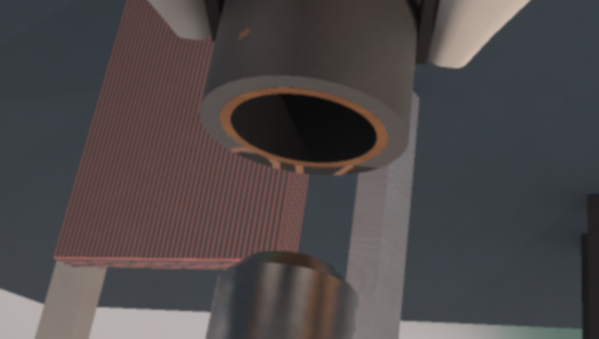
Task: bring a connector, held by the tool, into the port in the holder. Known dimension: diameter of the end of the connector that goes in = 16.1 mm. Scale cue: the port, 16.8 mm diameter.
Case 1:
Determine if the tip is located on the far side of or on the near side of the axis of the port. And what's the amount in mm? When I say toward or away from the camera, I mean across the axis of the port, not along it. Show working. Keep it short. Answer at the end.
Tip at [291, 270], port at [303, 130]
Gap along the axis ≈ 13.1 mm
Pushed straight in, it lands at [306, 166]
Its miss has a component of 35.0 px to the far side
Scale that way ≈ 3.66 px/mm
Offset = 35.0 / 3.66 = 9.6 mm
Answer: far side, 9.6 mm
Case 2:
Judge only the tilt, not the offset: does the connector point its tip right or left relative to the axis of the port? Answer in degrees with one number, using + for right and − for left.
0
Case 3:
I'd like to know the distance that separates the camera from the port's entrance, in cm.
9.6 cm
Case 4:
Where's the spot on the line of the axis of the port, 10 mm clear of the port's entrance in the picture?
[290, 213]
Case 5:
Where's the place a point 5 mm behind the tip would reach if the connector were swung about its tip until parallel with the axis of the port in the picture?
[284, 314]
